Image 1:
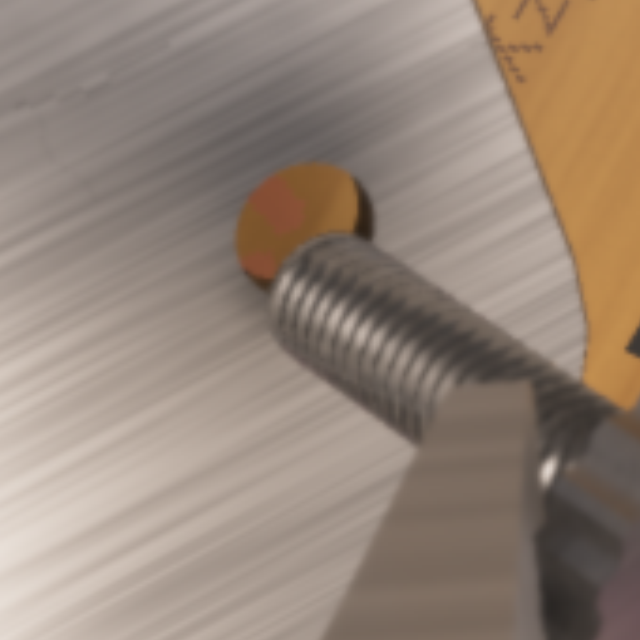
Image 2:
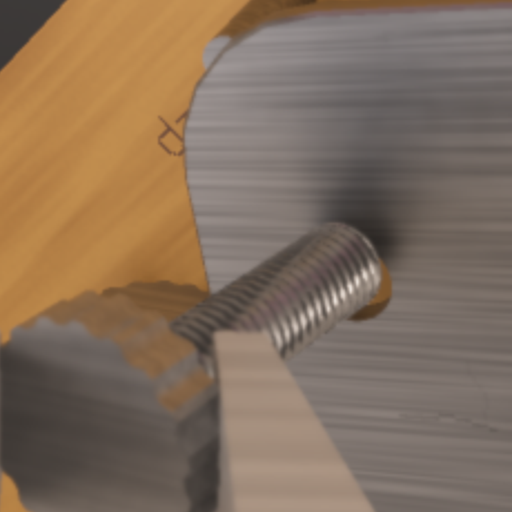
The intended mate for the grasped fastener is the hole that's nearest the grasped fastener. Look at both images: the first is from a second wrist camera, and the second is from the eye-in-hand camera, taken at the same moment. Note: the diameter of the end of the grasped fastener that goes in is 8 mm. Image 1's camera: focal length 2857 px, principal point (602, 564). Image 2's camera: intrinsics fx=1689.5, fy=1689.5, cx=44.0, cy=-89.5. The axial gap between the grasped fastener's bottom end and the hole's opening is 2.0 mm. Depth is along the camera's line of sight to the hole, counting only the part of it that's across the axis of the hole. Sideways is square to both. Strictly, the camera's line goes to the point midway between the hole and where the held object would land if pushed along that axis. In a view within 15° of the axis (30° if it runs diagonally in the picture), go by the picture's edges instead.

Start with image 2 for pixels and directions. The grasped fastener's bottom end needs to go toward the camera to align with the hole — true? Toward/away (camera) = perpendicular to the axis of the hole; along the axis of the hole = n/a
No
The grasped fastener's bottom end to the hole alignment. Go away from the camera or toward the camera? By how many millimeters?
2.8 mm away
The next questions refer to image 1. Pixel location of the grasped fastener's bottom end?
(322, 293)
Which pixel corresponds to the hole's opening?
(305, 232)
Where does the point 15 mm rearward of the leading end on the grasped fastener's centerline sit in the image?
(476, 400)
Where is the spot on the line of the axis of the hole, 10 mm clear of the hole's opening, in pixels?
(365, 300)
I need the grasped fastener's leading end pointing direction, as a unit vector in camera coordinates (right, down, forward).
[-0.61, -0.44, 0.66]
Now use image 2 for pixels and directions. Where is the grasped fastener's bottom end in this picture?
(344, 263)
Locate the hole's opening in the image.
(347, 280)
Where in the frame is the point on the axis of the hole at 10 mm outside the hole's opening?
(313, 338)
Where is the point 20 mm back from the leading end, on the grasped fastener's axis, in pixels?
(217, 350)
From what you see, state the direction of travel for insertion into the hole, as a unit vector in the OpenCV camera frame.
[0.44, -0.31, 0.84]
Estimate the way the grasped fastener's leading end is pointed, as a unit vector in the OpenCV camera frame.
[0.64, -0.20, 0.74]
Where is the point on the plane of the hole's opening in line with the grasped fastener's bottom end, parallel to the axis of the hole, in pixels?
(351, 252)
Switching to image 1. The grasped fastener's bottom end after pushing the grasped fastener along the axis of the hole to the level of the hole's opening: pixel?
(310, 280)
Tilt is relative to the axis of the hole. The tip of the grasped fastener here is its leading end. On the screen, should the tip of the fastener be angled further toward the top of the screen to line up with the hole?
No
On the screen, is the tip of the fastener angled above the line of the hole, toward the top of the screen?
Yes
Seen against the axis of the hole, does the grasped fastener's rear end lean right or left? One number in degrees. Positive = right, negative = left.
+14.1
